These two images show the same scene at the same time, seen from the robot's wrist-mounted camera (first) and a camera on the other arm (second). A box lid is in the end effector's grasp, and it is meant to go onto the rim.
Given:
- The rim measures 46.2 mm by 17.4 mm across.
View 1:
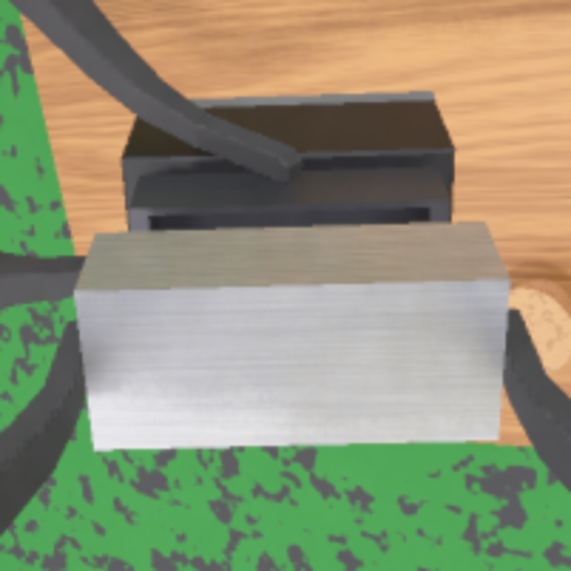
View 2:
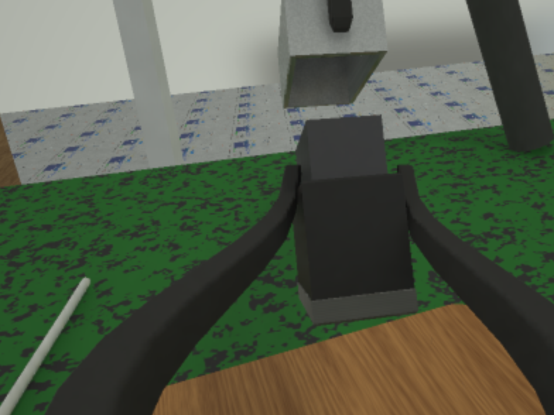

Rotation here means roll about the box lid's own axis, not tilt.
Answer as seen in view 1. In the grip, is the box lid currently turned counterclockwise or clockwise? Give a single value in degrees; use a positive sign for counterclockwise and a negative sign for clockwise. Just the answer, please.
0.0
